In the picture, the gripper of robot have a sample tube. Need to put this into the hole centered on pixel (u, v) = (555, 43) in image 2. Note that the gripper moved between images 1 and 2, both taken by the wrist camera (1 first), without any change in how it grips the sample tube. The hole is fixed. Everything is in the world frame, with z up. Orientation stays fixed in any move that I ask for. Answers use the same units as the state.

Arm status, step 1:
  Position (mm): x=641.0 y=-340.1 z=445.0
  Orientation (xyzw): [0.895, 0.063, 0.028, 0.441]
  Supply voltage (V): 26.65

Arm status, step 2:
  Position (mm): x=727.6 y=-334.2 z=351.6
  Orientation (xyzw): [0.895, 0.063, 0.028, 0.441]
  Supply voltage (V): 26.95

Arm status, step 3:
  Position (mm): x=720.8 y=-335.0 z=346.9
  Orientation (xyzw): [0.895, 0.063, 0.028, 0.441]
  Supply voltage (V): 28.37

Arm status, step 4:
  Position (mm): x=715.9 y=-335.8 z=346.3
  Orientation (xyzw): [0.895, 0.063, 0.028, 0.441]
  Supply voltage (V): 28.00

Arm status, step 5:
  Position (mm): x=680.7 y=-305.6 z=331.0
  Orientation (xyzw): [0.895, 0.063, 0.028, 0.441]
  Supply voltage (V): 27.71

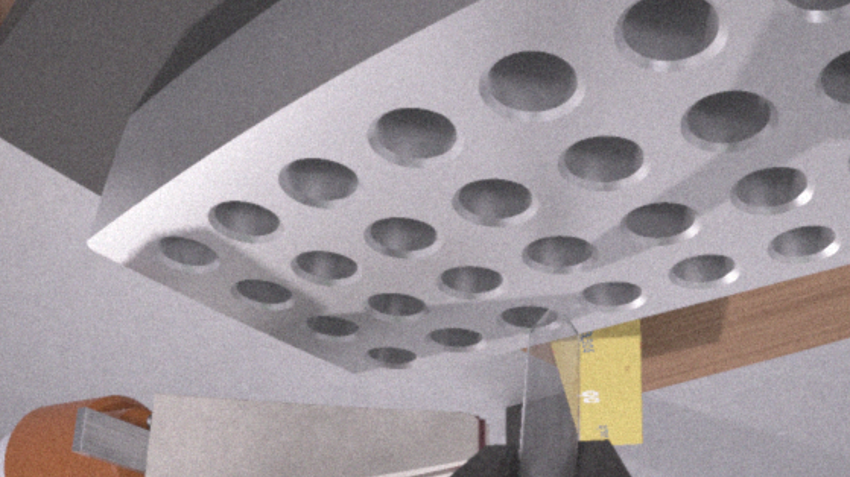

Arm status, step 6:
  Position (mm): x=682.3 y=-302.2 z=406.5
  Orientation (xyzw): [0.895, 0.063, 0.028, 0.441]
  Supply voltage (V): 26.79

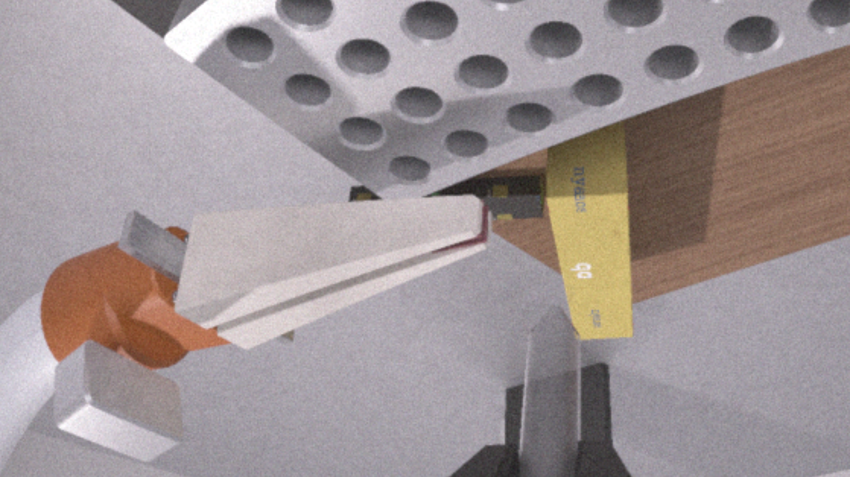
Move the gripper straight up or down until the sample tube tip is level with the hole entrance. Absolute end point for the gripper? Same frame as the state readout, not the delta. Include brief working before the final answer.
Now at x=682.3 y=-302.2 z=406.5
Move by x=0.0 y=0.0 z=-83.6
x: 682.3 + 0.0 = 682.3
y: -302.2 + 0.0 = -302.2
z: 406.5 - 83.6 = 322.9
Final answer: x=682.3 y=-302.2 z=322.9
